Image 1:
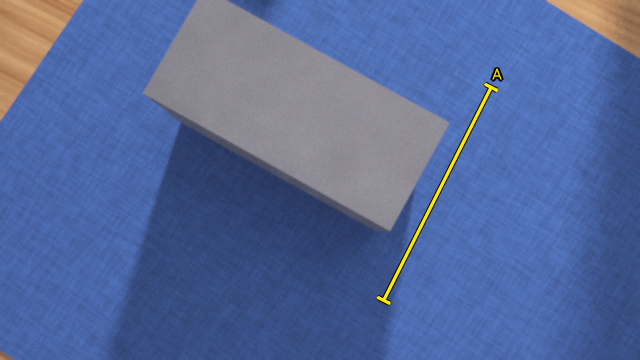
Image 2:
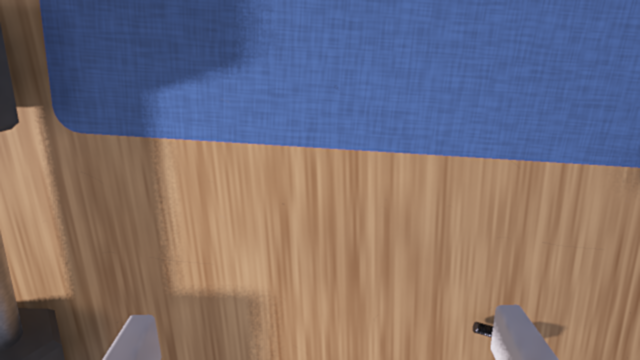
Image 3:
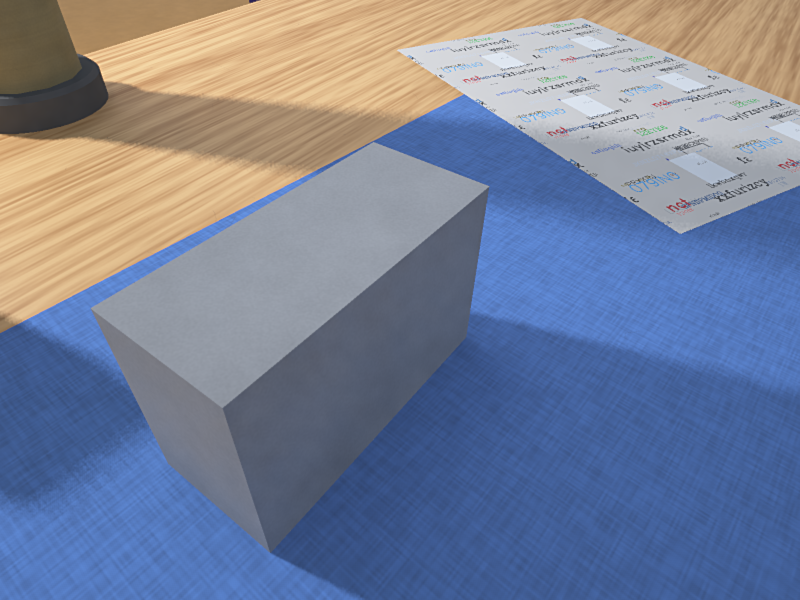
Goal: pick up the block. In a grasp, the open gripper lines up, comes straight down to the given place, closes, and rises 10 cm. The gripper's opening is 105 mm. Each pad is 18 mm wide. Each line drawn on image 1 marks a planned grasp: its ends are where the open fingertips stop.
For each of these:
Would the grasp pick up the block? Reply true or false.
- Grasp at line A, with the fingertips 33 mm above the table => false
